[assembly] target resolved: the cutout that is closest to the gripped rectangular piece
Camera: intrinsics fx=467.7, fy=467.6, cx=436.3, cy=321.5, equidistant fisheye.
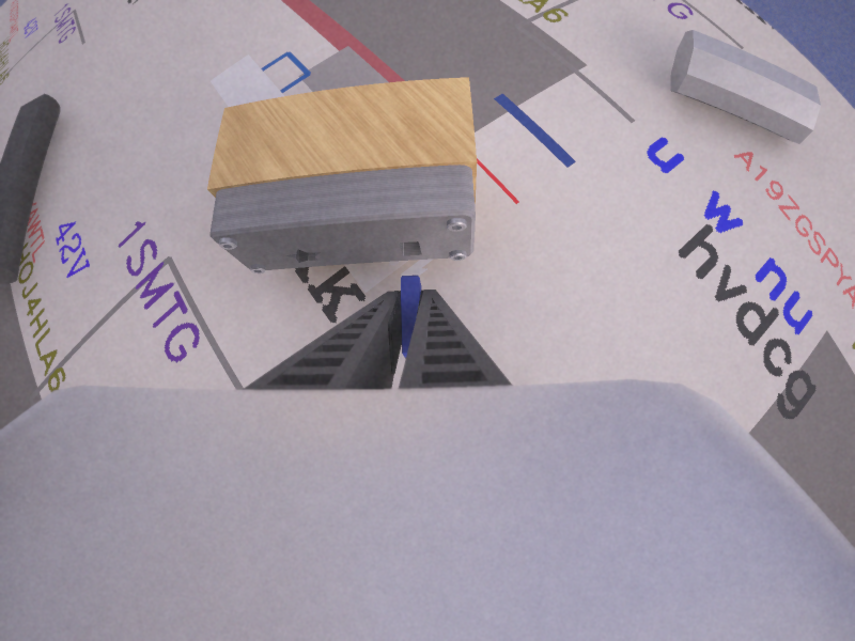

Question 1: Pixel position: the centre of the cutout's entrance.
(410, 249)
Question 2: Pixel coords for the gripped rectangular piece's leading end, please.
(411, 280)
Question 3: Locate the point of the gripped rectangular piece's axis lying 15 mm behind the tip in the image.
(412, 323)
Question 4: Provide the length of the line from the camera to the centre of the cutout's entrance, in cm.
15.2 cm
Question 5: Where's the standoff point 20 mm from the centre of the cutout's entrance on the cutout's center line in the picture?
(411, 308)
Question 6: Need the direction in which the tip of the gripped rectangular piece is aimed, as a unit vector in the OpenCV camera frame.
[-0.03, -0.97, 0.23]
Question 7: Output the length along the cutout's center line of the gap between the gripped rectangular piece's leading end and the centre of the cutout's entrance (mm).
7.9 mm
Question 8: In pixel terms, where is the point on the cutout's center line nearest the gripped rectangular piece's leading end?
(411, 272)
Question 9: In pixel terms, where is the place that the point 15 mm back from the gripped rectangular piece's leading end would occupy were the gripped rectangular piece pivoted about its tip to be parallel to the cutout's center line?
(412, 323)
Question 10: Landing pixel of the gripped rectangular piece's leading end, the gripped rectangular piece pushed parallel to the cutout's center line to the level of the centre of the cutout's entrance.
(410, 258)
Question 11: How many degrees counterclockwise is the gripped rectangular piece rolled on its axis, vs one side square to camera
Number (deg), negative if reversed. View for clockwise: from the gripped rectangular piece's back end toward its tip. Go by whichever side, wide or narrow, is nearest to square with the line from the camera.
4
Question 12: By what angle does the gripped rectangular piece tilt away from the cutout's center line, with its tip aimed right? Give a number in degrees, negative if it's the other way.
0
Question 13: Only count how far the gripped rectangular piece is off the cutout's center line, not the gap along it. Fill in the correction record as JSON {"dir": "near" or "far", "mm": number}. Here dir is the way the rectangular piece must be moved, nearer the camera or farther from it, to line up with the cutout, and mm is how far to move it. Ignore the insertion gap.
{"dir": "near", "mm": 8.1}
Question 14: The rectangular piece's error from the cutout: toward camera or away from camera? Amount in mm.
Away from camera, 8.1 mm.
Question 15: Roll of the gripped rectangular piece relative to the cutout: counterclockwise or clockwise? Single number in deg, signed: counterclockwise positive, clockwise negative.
-1
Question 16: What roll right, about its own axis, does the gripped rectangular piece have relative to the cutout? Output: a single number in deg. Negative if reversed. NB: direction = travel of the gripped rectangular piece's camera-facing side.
1
